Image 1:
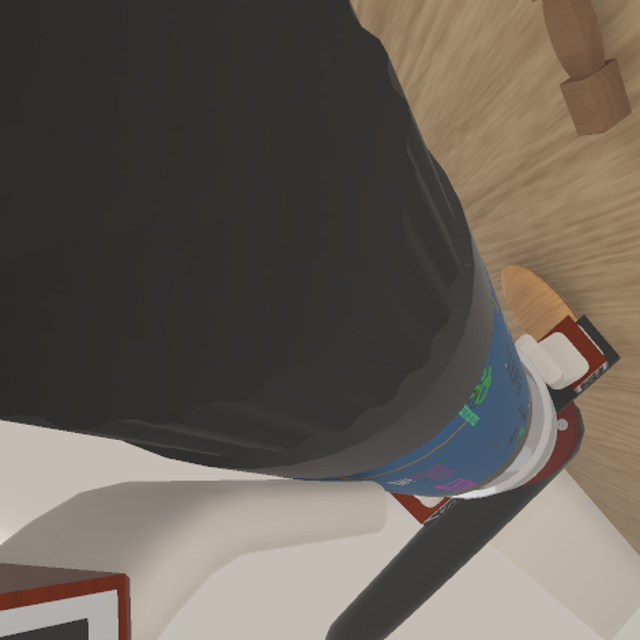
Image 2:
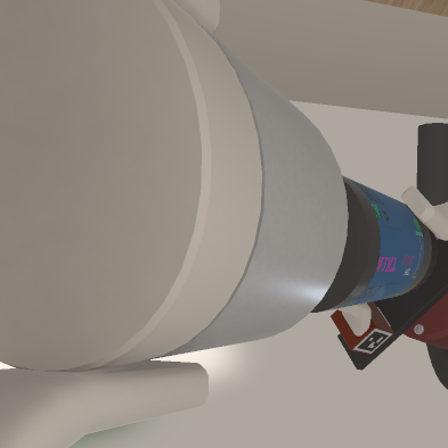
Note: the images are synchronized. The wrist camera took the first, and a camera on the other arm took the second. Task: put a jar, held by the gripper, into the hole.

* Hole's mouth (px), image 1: (464, 413)
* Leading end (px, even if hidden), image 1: (441, 408)
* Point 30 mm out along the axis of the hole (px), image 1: (430, 397)
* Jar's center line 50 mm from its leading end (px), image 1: (316, 309)
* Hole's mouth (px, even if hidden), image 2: (234, 219)
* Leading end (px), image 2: (298, 240)
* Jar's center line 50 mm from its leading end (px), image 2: (375, 248)
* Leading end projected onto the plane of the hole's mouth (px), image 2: (222, 221)
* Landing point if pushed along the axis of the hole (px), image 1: (470, 421)
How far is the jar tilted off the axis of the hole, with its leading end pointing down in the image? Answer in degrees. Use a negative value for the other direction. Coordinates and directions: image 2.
5
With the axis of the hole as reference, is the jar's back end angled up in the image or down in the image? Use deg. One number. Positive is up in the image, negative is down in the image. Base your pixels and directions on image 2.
5
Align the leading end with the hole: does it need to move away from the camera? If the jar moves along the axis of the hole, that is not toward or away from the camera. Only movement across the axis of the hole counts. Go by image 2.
No
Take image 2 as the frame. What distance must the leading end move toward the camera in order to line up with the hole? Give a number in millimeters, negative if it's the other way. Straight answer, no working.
2.6
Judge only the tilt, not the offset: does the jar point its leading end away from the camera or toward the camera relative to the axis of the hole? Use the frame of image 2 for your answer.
Away
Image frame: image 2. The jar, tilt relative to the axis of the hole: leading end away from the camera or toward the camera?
Away
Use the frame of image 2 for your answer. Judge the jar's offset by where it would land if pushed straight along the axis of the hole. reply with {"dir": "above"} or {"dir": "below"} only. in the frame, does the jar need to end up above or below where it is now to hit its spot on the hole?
{"dir": "above"}
